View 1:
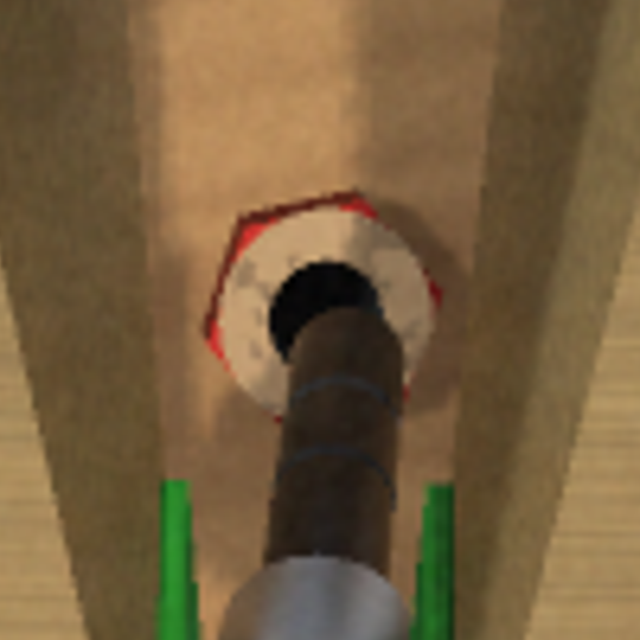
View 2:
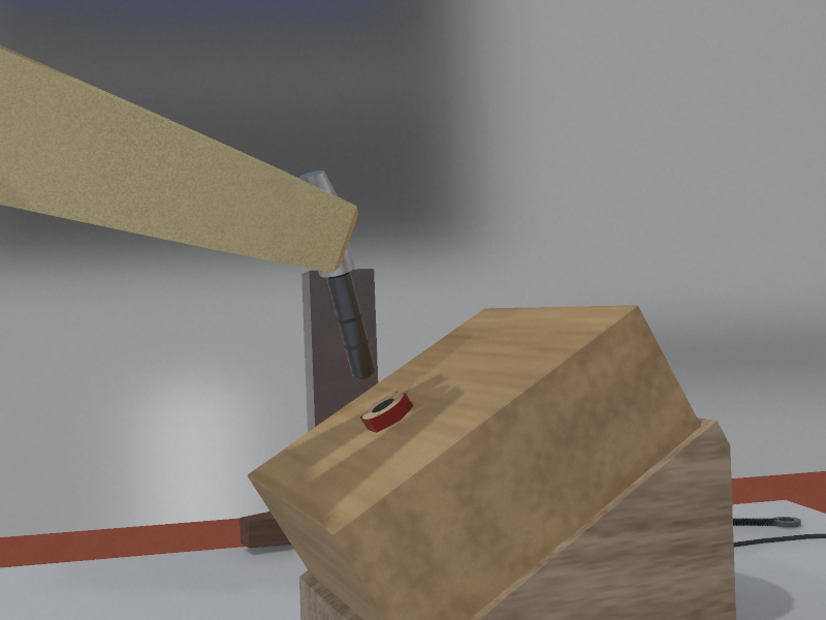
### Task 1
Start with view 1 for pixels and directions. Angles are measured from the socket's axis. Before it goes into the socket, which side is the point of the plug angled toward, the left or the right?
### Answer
It's angled toward the right.

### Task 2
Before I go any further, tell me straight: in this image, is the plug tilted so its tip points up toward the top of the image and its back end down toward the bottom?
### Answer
Yes

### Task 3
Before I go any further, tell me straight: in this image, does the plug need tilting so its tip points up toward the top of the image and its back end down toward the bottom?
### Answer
No
